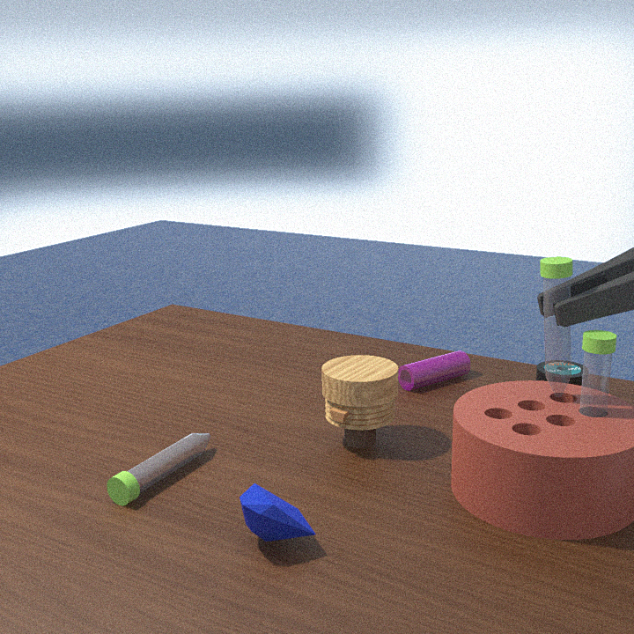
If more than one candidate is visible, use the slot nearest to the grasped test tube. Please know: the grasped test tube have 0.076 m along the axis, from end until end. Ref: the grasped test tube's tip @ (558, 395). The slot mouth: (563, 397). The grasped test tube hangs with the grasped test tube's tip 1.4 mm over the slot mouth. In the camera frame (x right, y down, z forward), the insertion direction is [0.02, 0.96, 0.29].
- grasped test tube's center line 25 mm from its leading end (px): (557, 352)
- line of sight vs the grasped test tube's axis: 66°
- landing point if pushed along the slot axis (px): (558, 398)
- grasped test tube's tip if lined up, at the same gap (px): (563, 395)

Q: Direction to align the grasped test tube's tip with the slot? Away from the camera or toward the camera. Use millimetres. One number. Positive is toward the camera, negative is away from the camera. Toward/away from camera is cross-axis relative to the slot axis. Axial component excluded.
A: -1.7

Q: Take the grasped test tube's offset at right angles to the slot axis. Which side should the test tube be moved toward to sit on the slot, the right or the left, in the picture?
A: right

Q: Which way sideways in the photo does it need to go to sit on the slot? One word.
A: right

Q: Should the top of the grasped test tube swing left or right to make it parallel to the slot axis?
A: right

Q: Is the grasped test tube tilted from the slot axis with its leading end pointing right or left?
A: right
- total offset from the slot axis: 3.0 mm
